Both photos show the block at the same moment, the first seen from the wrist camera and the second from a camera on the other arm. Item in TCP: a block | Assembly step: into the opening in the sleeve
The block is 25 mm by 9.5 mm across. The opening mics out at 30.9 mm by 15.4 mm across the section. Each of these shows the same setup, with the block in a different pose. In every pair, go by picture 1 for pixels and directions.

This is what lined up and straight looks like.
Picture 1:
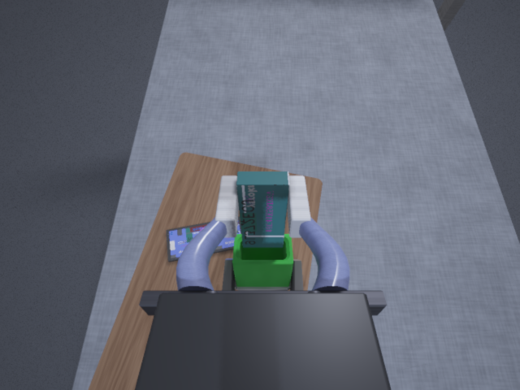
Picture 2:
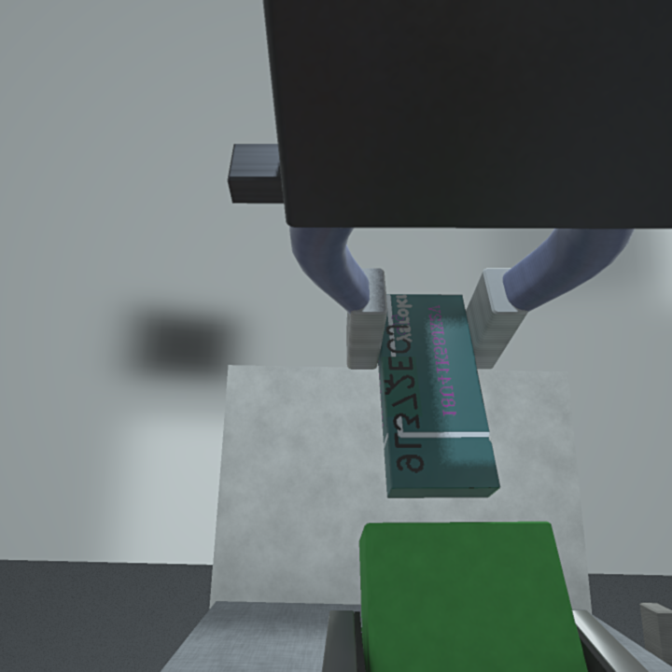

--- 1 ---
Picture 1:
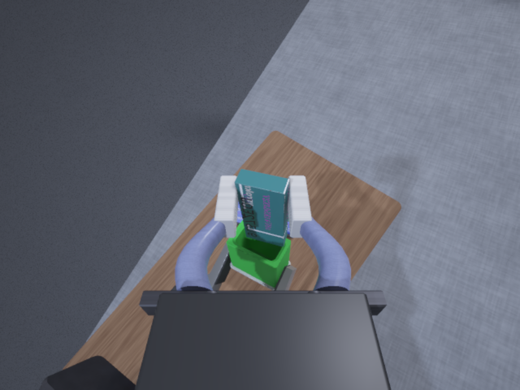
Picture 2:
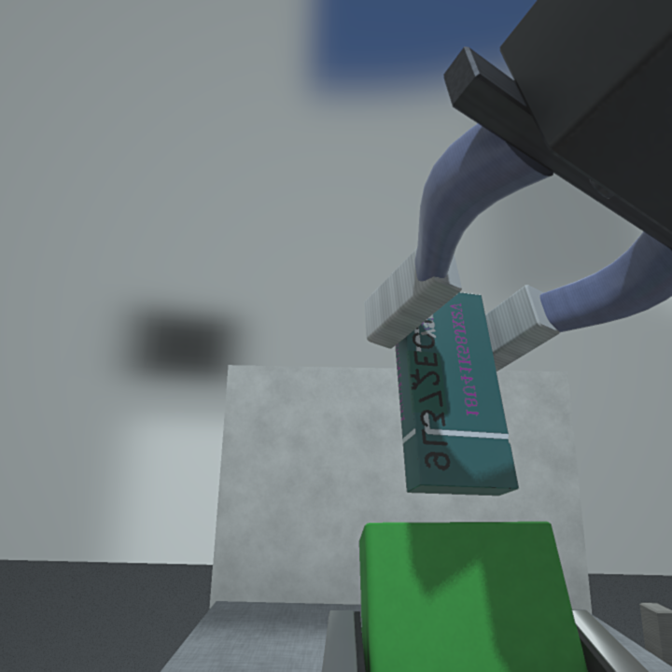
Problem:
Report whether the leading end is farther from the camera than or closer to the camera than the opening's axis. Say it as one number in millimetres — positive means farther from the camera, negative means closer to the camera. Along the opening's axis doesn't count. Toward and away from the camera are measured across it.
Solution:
-1.2
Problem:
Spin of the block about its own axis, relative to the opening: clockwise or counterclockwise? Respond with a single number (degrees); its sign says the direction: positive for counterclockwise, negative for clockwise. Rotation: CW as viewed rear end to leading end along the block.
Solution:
+11
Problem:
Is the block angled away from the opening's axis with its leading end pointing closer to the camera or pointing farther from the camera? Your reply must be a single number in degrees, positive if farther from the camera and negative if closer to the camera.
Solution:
+3
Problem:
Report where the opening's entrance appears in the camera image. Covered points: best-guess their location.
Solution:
(258, 241)
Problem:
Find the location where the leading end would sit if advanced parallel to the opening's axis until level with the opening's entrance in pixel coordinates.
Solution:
(266, 242)
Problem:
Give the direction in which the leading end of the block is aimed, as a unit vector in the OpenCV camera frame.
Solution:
[0.05, 0.59, 0.81]
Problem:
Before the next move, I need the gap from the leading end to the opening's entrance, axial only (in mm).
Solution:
9.3 mm

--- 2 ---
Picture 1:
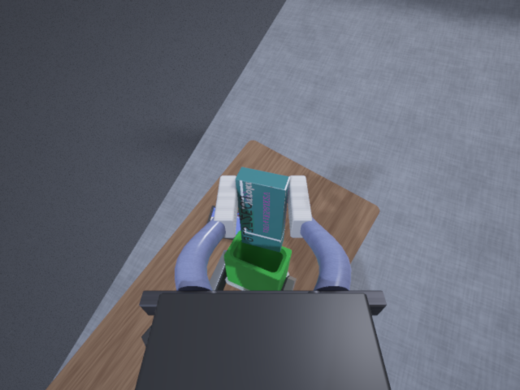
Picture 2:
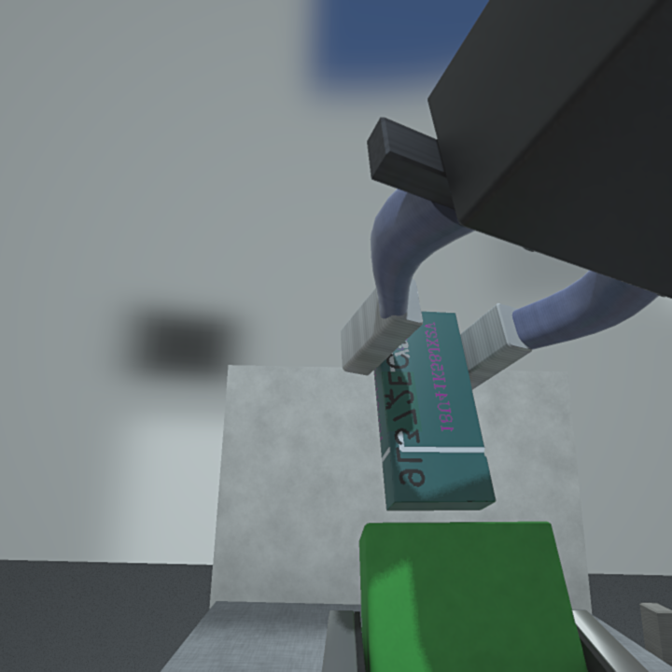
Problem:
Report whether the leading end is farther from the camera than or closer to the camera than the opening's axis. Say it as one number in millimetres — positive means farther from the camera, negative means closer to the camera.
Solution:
+5.1
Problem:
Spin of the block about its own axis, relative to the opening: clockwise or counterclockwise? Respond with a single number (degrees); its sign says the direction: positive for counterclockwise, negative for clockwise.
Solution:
+7
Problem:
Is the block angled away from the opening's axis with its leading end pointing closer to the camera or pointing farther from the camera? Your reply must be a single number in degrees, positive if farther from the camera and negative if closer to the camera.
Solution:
-1
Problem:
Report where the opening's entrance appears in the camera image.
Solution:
(258, 253)
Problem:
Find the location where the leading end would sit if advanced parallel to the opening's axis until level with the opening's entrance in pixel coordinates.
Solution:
(262, 246)
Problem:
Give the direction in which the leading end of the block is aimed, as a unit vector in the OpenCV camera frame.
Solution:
[0.00, 0.67, 0.75]
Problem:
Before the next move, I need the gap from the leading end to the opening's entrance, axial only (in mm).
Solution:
6.6 mm

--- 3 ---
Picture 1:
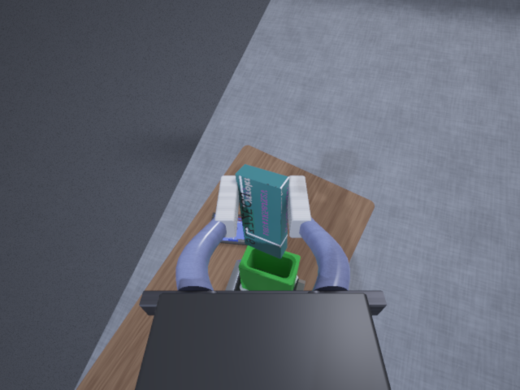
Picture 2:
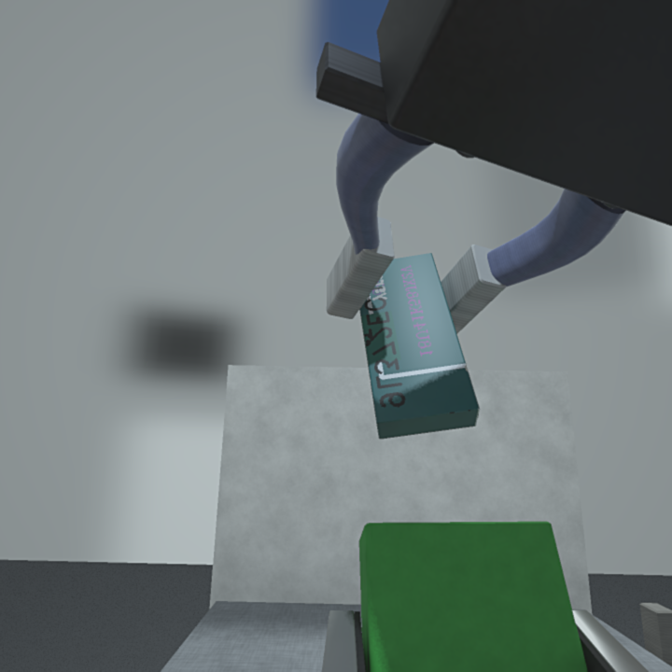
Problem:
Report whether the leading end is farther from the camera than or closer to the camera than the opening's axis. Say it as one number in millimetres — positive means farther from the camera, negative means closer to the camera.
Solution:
-2.0
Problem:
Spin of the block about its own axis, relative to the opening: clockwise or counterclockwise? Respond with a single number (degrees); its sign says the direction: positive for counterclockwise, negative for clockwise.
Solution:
-9
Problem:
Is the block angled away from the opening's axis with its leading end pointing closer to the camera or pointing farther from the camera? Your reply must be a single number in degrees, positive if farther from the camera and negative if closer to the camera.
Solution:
-6
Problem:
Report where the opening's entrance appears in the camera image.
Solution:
(269, 261)
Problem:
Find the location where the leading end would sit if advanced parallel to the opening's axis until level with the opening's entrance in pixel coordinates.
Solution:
(265, 264)
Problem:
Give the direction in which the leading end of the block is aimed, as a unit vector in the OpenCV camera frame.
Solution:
[0.04, 0.73, 0.68]
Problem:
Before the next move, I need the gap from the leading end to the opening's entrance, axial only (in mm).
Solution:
24.1 mm

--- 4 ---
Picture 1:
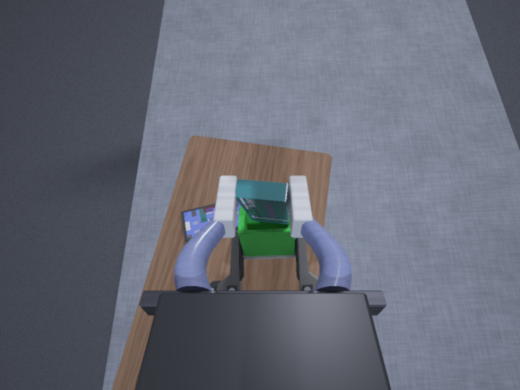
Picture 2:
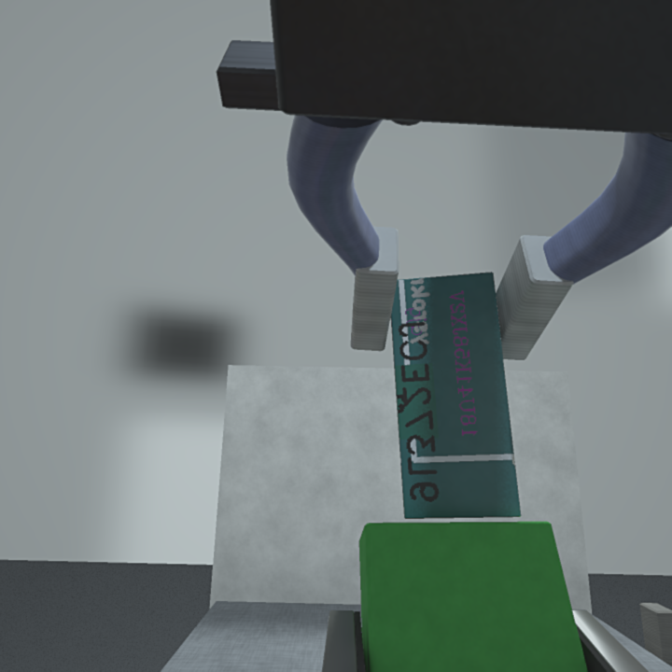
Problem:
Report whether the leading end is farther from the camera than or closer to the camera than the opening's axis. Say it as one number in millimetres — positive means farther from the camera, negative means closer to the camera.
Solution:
-0.8
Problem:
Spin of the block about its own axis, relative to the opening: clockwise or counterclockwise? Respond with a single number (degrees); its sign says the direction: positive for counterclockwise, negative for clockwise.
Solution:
-10
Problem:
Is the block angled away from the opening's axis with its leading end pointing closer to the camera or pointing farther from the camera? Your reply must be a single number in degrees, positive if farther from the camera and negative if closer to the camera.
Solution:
+21
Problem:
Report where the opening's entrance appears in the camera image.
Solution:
(266, 218)
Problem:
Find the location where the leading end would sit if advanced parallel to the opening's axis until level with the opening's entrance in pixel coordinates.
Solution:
(270, 218)
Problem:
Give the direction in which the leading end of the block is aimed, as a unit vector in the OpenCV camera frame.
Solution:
[0.11, 0.28, 0.95]
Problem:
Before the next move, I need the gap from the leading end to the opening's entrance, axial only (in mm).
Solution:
3.6 mm
